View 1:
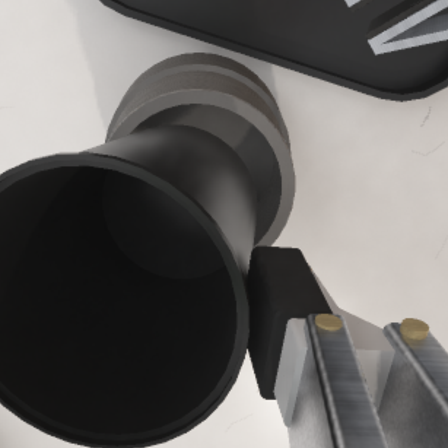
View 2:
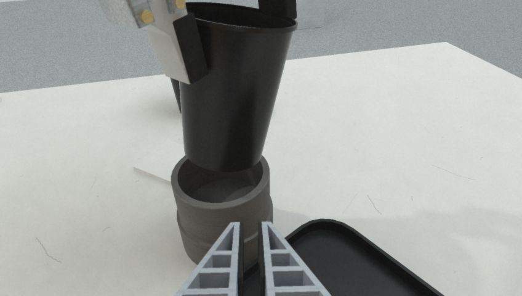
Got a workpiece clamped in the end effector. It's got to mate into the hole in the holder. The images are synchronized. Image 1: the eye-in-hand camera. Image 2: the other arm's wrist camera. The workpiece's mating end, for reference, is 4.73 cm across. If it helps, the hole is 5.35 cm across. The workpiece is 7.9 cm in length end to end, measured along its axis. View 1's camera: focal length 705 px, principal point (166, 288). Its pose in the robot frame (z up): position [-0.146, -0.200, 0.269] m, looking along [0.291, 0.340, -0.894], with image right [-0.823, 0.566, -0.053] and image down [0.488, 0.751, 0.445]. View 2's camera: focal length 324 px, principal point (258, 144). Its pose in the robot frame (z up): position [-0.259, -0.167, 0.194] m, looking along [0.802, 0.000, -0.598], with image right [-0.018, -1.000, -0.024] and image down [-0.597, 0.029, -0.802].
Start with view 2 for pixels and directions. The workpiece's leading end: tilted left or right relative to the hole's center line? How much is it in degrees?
10° left
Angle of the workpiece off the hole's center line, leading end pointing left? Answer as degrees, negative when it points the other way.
10
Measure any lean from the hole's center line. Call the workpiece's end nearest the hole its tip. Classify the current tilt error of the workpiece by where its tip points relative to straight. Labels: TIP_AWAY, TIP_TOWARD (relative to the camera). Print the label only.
TIP_TOWARD
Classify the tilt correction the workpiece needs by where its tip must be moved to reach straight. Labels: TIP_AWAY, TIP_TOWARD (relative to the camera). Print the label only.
TIP_AWAY
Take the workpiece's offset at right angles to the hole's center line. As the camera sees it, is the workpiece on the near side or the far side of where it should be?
the far side
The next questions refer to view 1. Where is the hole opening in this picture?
(195, 190)
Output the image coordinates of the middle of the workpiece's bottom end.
(176, 205)
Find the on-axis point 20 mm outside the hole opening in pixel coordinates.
(194, 213)
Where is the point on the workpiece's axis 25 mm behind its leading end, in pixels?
(156, 231)
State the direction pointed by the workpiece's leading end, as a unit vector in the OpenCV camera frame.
[0.23, -0.37, 0.90]
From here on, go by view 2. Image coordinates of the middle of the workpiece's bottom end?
(223, 149)
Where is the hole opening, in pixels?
(220, 171)
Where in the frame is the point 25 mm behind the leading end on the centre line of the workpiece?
(226, 112)
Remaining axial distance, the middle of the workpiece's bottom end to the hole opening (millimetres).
13.9 mm
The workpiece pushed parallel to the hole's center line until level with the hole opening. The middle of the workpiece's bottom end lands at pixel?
(225, 166)
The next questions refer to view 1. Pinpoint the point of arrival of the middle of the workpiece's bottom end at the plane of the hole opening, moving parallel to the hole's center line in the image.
(178, 190)
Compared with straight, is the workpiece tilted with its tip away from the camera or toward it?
It's tilted with its tip away from the camera.
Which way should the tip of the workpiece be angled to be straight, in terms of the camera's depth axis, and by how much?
Toward the camera, 3°
